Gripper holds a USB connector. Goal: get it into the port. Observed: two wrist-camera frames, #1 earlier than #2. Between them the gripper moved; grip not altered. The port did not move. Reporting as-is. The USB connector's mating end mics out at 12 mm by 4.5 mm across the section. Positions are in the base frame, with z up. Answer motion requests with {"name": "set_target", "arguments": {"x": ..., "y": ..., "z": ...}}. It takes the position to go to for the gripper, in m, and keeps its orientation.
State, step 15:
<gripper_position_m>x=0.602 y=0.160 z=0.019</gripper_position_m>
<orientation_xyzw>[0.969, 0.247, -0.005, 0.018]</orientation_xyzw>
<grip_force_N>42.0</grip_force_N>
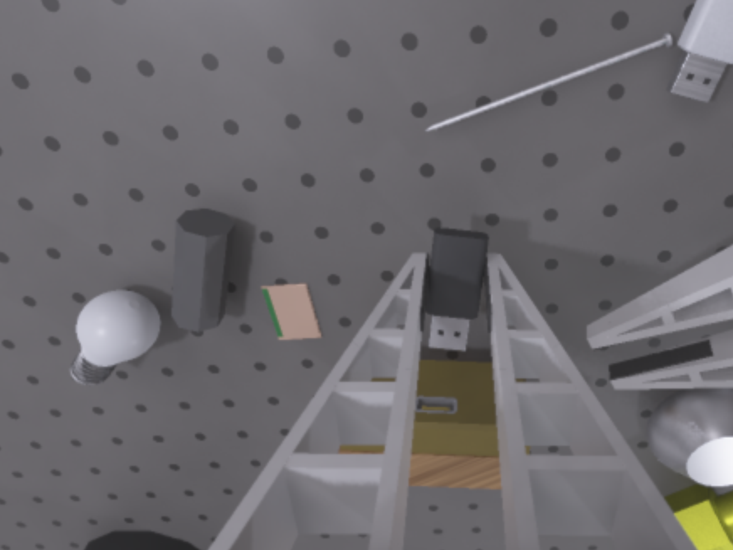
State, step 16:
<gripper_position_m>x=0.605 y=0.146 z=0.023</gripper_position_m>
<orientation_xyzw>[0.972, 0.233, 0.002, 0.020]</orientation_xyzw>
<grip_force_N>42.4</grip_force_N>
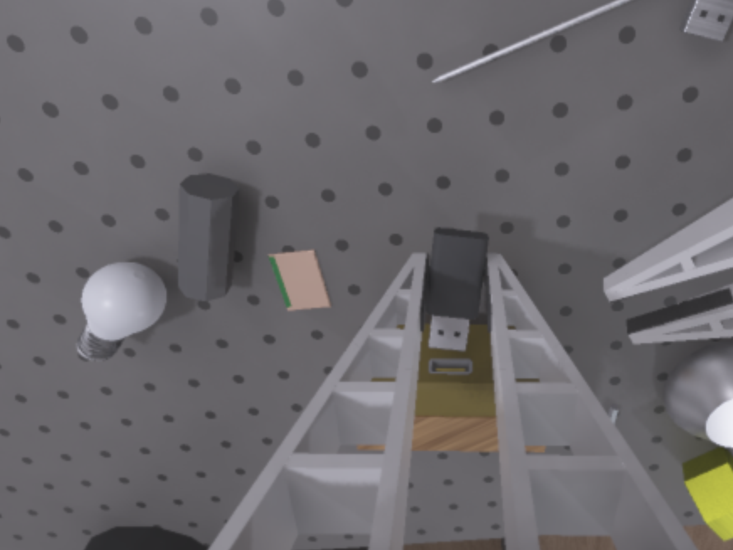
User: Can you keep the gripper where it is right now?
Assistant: {"name": "set_target", "arguments": {"x": 0.605, "y": 0.146, "z": 0.023}}
